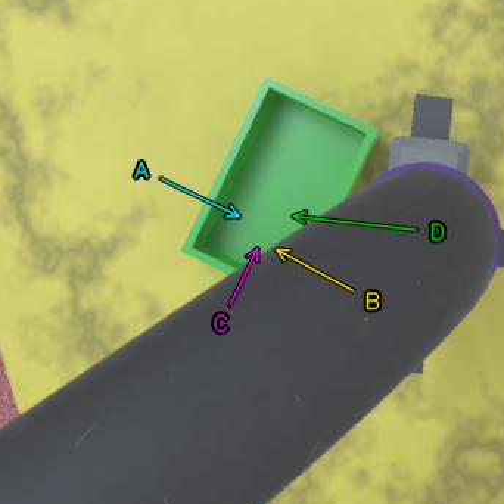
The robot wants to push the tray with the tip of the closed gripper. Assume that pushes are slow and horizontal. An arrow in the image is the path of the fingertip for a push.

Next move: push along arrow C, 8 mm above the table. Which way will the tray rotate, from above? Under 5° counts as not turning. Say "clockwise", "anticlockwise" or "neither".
neither
